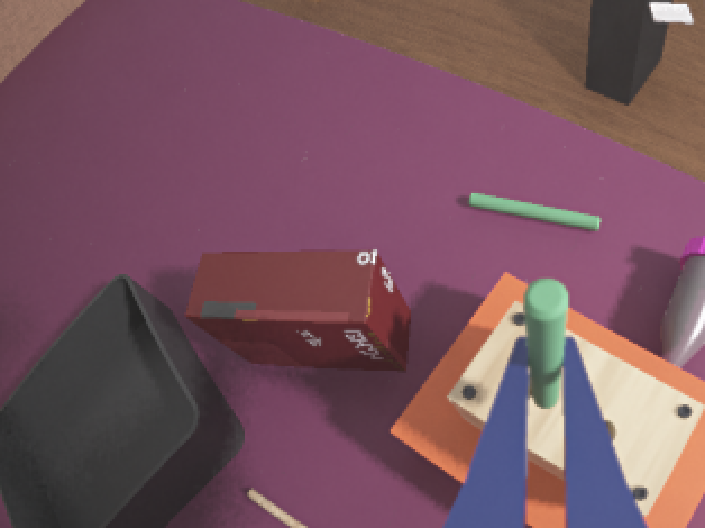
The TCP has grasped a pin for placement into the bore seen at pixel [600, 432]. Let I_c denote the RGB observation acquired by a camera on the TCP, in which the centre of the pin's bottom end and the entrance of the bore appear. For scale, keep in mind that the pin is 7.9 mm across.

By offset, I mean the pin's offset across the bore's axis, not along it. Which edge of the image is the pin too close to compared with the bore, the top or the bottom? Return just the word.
top

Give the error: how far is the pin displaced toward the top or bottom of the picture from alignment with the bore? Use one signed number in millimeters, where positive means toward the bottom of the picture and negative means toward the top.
-8.1 mm

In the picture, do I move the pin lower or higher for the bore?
Move it lower in the picture.

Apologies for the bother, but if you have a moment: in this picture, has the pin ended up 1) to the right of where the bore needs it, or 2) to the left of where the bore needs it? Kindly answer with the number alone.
2
